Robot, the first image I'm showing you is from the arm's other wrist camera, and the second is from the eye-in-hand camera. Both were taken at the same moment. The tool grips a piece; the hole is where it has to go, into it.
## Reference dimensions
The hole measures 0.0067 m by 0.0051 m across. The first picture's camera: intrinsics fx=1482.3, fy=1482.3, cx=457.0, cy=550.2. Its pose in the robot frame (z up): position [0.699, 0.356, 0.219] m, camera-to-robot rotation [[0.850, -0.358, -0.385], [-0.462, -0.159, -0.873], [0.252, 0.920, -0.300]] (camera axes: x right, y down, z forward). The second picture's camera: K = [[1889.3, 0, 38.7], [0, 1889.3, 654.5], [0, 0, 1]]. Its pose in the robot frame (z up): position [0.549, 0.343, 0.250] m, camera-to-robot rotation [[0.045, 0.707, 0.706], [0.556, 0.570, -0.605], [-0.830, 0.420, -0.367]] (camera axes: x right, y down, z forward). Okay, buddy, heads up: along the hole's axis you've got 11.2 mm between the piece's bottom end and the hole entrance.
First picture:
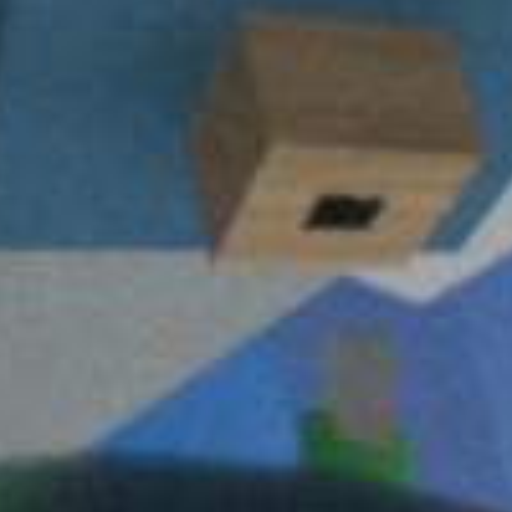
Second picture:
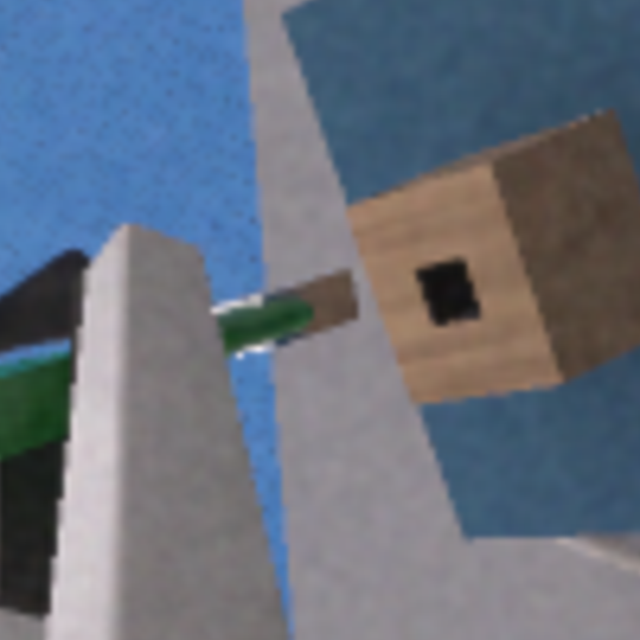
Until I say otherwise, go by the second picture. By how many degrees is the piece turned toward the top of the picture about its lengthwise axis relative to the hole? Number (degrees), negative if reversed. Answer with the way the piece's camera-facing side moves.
-3
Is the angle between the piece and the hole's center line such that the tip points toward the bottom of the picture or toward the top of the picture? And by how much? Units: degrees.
Down, 4 degrees
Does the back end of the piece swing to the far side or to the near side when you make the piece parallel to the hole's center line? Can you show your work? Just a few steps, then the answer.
If it were straight, the piece would be seen about 56° from end-on
It's seen about 42° from end-on
Its back end leans 56 - 42 = 14° to the near side, so its tip points to the far side
=> Far side
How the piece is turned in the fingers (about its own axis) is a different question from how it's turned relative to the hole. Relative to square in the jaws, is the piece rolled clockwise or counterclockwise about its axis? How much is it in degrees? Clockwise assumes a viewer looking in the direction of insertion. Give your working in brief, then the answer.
Across its tip, its midline runs from (331, 277) to (340, 314)
Square in the fingers, that would run from (325, 280) to (346, 311)
So it's rolled about 28° clockwise
=> Clockwise, 28 degrees
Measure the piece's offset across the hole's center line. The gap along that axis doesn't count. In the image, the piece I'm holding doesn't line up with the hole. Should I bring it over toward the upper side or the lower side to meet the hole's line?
lower
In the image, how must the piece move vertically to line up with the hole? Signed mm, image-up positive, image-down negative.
-3.8 mm
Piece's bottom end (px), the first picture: (357, 336)
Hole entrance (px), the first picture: (344, 213)
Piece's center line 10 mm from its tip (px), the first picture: (355, 432)
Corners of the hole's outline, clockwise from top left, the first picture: (320, 196), (386, 198), (367, 228), (303, 227)
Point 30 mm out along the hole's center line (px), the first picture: (421, 498)
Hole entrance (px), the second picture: (448, 292)
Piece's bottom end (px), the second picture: (335, 295)
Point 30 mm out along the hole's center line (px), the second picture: (176, 418)
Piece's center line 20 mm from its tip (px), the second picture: (174, 350)
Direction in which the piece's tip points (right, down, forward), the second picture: [0.74, -0.33, 0.59]
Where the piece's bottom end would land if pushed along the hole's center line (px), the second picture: (433, 251)
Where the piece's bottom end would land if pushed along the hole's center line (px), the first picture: (331, 235)
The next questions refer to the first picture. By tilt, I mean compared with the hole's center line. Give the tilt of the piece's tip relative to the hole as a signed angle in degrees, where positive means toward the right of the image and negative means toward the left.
+15°
